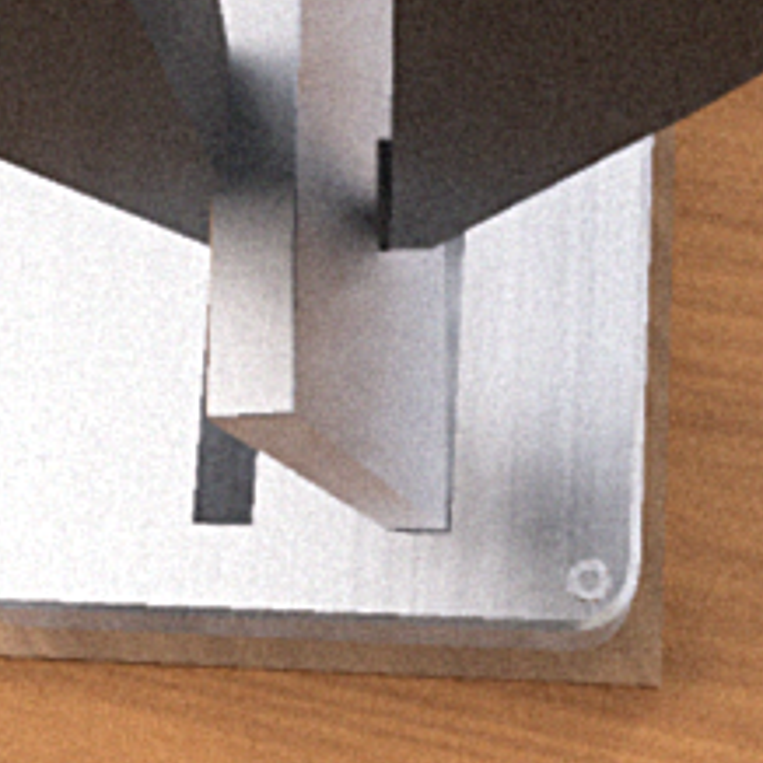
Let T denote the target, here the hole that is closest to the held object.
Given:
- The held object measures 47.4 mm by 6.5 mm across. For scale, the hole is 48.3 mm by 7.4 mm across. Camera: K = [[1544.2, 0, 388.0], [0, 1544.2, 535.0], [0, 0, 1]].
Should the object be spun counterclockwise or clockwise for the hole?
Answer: Clockwise

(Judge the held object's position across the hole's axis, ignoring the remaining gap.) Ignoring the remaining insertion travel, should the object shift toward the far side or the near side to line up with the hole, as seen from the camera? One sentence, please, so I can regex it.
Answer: It should shift toward the far side.

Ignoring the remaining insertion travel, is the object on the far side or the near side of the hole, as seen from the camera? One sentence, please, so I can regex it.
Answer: It is on the near side.
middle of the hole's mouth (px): [429, 328]
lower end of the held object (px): [415, 310]
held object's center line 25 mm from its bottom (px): [358, 233]
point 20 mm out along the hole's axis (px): [410, 271]
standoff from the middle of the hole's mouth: 13.9 mm
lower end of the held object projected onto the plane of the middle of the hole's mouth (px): [428, 346]
